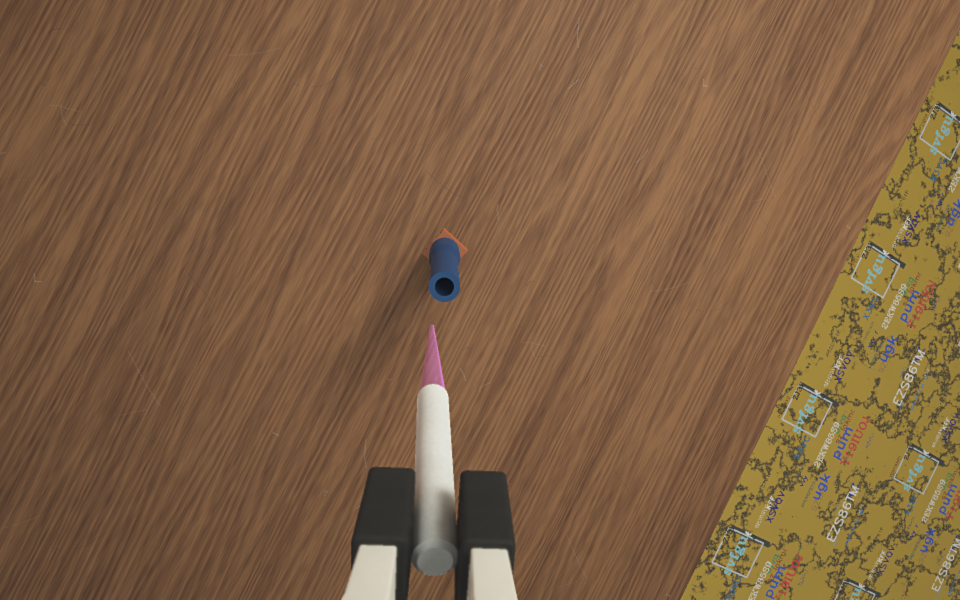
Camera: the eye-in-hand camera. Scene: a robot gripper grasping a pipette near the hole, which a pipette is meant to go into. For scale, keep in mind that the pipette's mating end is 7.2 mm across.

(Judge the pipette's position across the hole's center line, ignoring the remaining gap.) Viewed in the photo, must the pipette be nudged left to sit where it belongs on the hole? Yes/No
No
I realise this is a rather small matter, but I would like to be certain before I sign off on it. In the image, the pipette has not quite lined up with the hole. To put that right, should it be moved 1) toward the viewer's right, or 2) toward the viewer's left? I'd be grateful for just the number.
1
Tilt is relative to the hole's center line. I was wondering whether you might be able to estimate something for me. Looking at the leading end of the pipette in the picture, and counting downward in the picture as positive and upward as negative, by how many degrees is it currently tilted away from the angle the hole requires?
-5.6°
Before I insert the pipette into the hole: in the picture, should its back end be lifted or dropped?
Lifted
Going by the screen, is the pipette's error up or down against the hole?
The error is down on the screen.
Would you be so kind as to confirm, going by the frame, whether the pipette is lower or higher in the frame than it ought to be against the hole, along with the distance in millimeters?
Lower, 3.8 mm
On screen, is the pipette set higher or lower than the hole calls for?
lower
